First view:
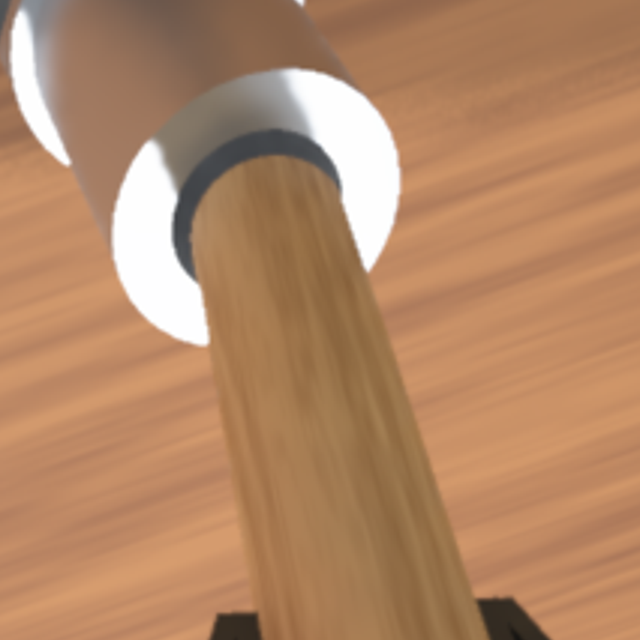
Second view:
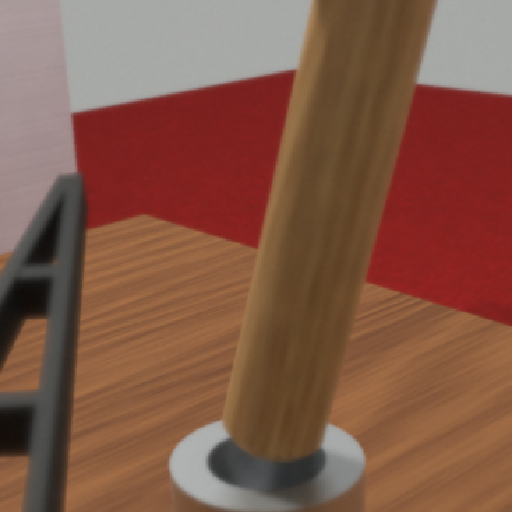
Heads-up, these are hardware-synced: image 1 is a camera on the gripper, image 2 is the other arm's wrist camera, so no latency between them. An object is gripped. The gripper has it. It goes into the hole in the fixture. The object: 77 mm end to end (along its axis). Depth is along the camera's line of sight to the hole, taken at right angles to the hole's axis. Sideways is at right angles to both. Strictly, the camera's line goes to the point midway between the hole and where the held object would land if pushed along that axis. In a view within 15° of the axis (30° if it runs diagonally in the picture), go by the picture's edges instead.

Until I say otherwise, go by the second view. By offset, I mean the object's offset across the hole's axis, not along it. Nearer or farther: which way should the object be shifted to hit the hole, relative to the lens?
Farther
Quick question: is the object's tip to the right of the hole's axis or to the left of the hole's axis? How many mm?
0 mm
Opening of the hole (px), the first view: (257, 216)
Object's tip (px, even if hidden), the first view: (267, 224)
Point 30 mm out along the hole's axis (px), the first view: (366, 409)
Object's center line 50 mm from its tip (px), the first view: (343, 530)
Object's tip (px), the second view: (269, 442)
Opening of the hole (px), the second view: (266, 458)
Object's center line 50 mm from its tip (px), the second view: (356, 73)
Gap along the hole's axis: 3 mm
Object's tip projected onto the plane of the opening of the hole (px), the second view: (270, 461)
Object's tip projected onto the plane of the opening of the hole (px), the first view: (257, 207)
